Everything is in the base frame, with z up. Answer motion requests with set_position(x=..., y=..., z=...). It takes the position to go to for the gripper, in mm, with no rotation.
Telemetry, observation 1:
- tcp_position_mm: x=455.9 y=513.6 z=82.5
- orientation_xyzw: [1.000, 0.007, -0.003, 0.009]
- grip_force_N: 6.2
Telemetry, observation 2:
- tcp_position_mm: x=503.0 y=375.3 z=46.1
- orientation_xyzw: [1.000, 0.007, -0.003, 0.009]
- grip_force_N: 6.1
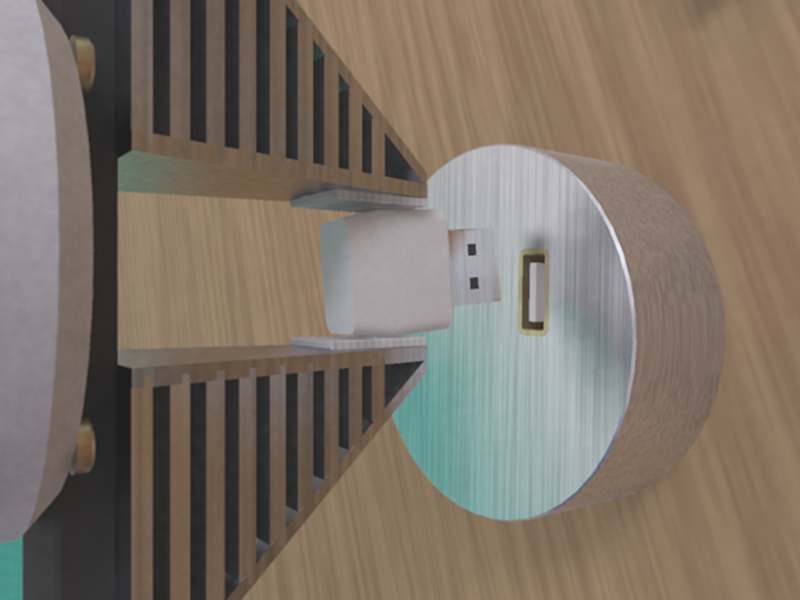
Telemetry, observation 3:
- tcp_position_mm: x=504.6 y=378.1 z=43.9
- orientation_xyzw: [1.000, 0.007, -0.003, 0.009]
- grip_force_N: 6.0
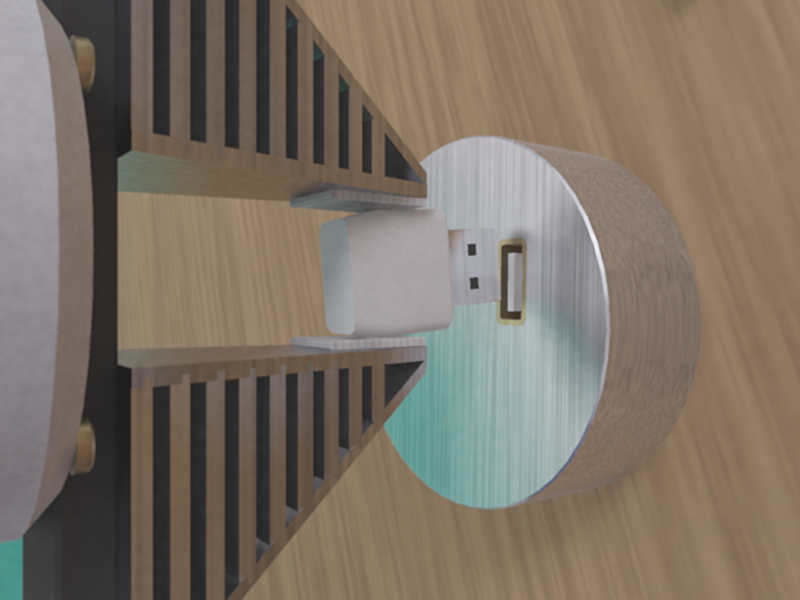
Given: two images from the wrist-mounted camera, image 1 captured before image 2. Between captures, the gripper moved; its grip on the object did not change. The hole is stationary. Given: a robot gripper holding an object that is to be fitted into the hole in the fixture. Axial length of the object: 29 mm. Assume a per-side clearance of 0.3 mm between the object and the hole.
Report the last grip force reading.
6.0 N

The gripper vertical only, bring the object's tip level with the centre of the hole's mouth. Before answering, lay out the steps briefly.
Now at x=504.6 y=378.1 z=43.9
Move by x=0.0 y=0.0 z=-2.9
x: 504.6 + 0.0 = 504.6
y: 378.1 + 0.0 = 378.1
z: 43.9 - 2.9 = 41.0
Answer: set_position(x=504.6, y=378.1, z=41.0)

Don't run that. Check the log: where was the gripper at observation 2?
x=503.0 y=375.3 z=46.1

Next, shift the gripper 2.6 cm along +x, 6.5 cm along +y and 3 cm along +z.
set_position(x=530.6, y=443.1, z=73.9)
